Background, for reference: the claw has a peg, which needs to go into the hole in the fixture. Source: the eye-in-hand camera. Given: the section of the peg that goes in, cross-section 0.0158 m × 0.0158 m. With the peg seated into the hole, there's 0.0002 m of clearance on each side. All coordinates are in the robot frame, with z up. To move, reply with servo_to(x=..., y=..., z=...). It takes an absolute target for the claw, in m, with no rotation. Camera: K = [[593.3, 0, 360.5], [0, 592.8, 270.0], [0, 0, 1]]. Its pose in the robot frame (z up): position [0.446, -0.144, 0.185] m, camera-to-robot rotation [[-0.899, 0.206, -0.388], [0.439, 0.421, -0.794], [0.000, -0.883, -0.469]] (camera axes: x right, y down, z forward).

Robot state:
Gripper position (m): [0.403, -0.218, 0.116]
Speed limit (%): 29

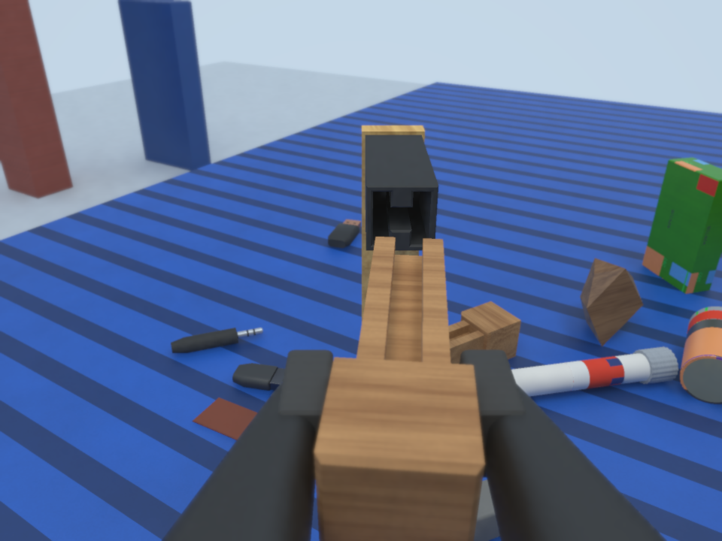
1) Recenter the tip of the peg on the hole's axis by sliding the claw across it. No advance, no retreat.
servo_to(x=0.403, y=-0.218, z=0.117)
